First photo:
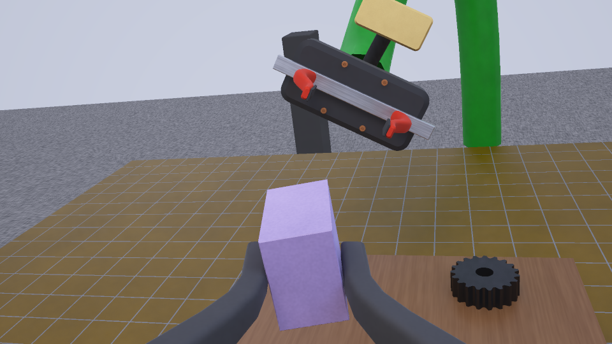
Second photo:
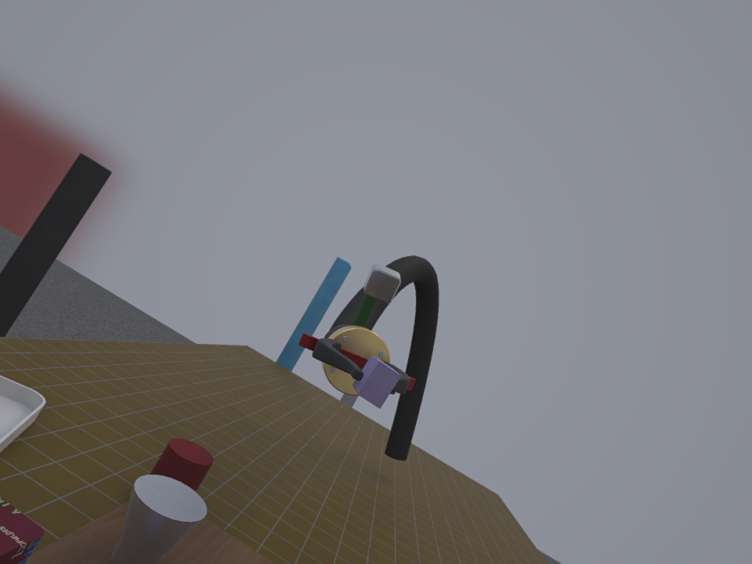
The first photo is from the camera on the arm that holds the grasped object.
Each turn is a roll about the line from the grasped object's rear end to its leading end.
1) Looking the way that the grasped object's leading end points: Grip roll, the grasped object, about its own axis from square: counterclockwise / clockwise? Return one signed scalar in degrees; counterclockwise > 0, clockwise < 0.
11

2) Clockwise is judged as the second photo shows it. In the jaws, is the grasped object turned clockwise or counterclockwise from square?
clockwise
